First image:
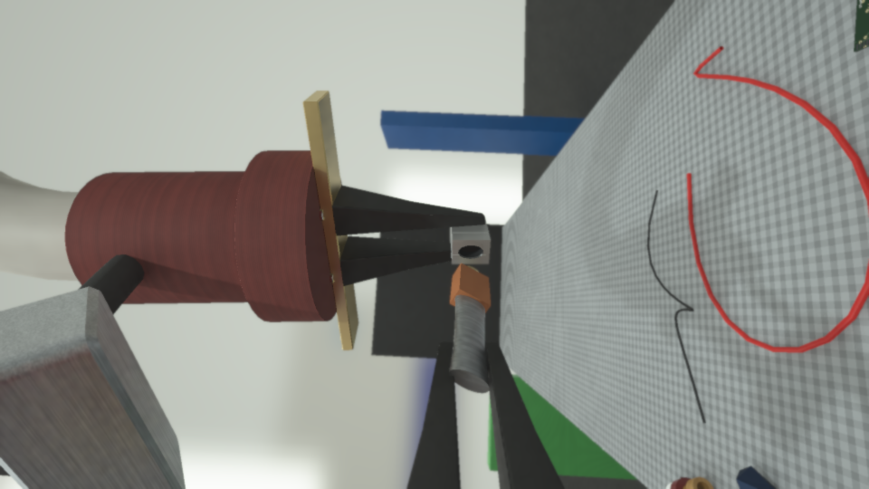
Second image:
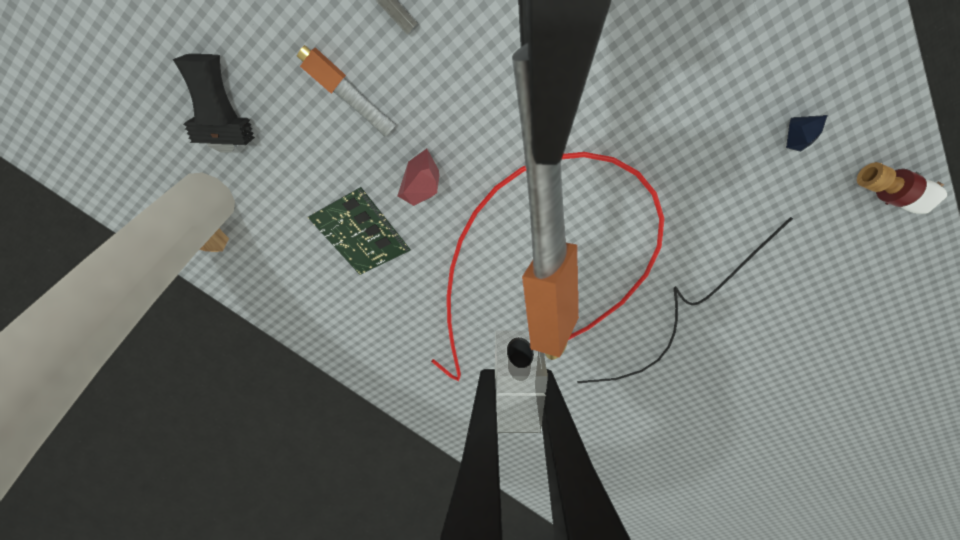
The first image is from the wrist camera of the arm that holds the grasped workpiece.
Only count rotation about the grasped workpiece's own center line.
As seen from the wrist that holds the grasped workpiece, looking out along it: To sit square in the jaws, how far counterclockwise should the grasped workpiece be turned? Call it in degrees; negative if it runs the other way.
28.6
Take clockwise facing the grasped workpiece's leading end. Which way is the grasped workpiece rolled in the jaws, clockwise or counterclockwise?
Counterclockwise
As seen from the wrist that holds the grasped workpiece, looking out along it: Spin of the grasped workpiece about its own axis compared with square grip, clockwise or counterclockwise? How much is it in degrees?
28.6 degrees clockwise
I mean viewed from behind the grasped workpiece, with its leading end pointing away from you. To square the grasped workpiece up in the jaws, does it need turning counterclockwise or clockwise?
Counterclockwise
